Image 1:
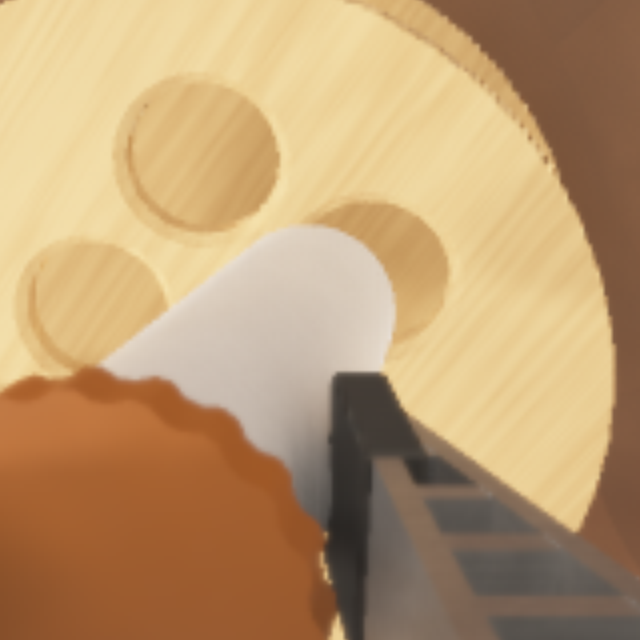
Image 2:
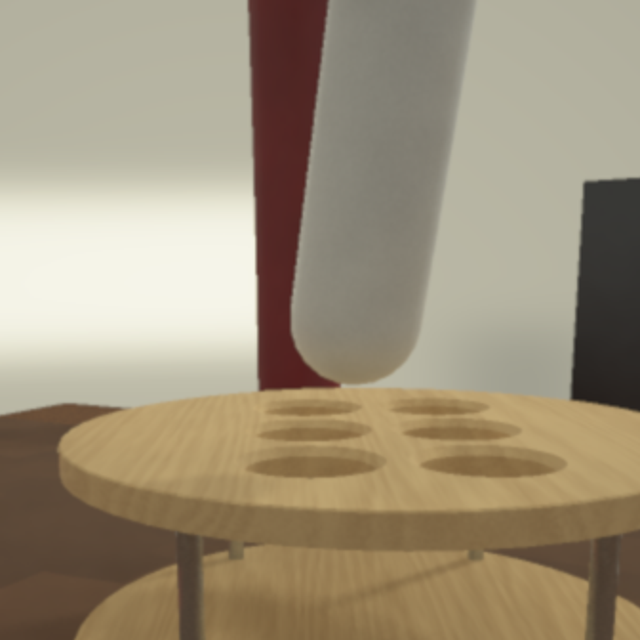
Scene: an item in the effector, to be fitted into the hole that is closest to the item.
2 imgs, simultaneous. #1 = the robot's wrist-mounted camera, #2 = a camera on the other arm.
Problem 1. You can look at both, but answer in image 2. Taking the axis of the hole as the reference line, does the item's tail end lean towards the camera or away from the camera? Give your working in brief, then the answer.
If it were straight, the item would be seen about 83° from end-on
It's seen about 78° from end-on
Its tail end leans 83 - 78 = 5° towards the camera, so its tip points away from the camera
Answer: towards
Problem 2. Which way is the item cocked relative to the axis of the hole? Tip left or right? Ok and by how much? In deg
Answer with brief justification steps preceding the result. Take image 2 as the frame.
Tip at (346, 381)
50 mm back along its center line: (385, 119)
If it were straight, that would be at (348, 121)
The difference has a component of 35.5 px right
At about 5.35 px/mm, that's 35.5 / 5.35 = 6.6 mm
Its tail end leans asin(6.6 / 50) = 8° that way, so its tip points left
Answer: left, 8°
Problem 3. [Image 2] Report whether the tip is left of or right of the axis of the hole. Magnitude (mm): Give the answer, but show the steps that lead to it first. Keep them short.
Tip at (346, 381), hole at (310, 460)
Gap along the axis ≈ 15.8 mm
Pushed straight in, it lands at (346, 458)
Its miss has a component of 36.1 px right
Scale that way ≈ 4.86 px/mm
Offset = 36.1 / 4.86 = 7.4 mm
Answer: right, 7.4 mm
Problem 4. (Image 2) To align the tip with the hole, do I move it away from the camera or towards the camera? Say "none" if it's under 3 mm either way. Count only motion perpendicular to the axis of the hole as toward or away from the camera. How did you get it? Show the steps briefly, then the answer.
Image 2: tip at (346, 381), hole at (310, 460)
Image 1: tip at (319, 294), hole at (369, 279)
Let g be the gap along the axis, d the offset away from image 2's camera, and s the offset to the right in image 2
s ≈ 7.4 mm
In image 2 it looks 15.9 mm out along the axis: 0.98 g + 0.21 d = 15.9
In image 1 it looks 3.5 mm out along the axis: 0.33 g + 0.81 d - 0.48 s = 3.5
Solving: g = 15.7 mm, d = 2.3 mm
Answer: none
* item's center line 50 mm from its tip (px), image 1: (263, 372)
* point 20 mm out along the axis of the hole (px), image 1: (363, 320)
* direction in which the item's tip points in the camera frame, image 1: [0.26, -0.14, 0.95]
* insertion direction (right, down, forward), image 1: [0.21, -0.29, 0.93]
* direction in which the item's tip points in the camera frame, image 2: [-0.11, 0.95, 0.31]
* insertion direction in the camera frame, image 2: [0.02, 0.98, 0.21]
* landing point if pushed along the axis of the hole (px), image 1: (326, 263)
